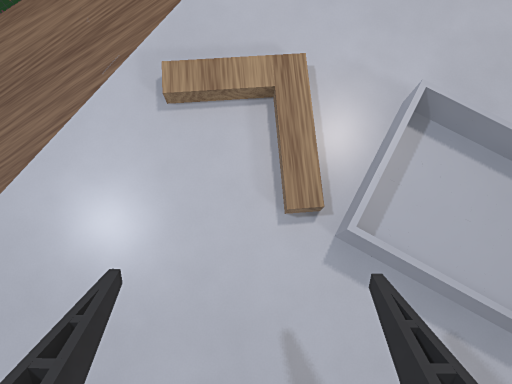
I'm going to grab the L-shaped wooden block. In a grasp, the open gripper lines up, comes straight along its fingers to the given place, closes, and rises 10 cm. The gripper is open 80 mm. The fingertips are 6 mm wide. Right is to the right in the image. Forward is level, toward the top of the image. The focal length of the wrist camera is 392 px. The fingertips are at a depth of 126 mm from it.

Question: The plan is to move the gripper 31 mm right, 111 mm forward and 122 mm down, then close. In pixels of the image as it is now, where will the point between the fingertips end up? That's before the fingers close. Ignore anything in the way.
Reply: [292, 116]

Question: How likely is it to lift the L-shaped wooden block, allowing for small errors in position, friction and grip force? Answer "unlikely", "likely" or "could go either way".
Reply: likely

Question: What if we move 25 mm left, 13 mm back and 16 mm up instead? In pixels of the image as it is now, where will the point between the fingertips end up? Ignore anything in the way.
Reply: [154, 324]

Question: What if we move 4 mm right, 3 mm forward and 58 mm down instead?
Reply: [255, 272]
